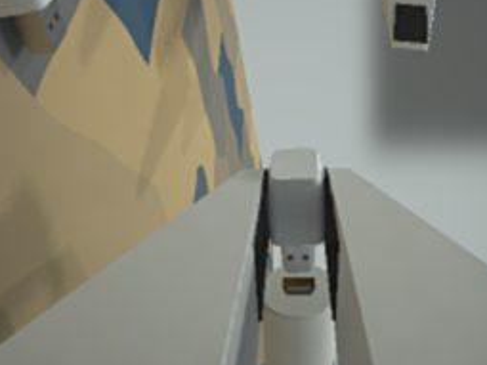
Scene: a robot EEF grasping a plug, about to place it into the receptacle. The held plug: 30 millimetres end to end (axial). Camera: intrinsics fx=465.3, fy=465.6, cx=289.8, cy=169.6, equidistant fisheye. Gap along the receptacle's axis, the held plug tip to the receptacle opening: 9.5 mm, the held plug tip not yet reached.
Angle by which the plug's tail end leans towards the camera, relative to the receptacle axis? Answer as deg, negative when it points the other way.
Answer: 15

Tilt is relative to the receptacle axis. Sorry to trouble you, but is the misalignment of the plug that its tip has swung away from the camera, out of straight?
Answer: Yes

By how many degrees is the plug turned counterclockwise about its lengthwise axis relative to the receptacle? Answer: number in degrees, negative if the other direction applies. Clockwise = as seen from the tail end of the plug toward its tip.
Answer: 0

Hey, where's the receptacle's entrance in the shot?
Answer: (298, 286)

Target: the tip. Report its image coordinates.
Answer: (298, 261)

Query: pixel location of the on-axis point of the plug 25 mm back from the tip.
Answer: (295, 182)

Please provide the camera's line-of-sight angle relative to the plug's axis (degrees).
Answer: 41 deg

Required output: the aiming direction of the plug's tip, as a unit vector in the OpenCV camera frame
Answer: [0.04, 0.79, 0.61]

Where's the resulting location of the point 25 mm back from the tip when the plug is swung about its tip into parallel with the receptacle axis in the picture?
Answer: (298, 166)

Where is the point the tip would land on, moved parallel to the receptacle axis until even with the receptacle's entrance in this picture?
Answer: (298, 292)
